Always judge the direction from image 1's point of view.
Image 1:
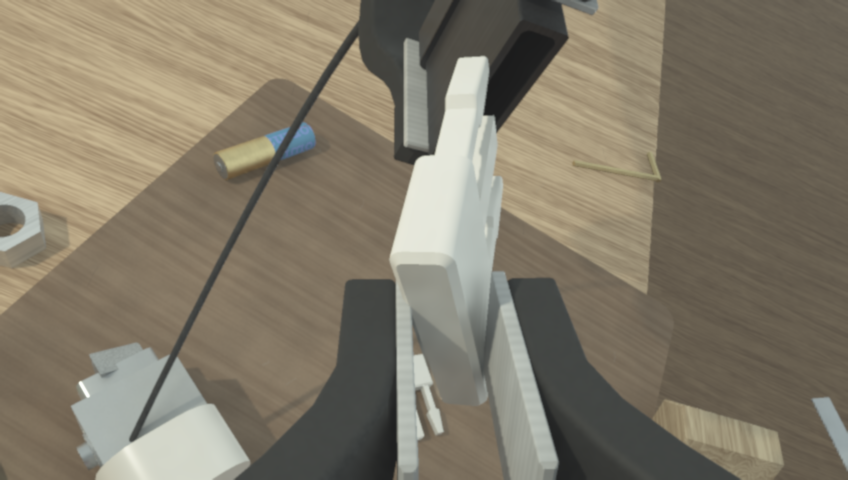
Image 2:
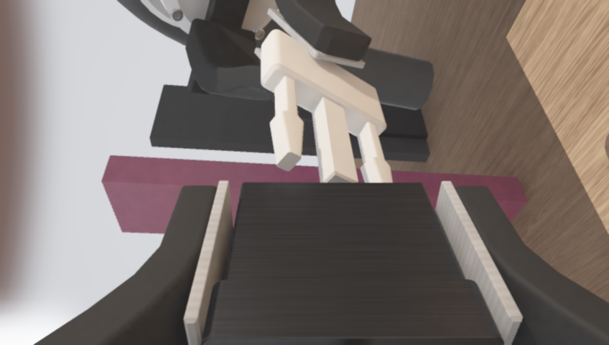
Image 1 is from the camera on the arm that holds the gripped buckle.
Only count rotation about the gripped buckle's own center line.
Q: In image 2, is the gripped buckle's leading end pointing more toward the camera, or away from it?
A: Toward
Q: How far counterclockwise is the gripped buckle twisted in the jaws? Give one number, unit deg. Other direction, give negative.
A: 13
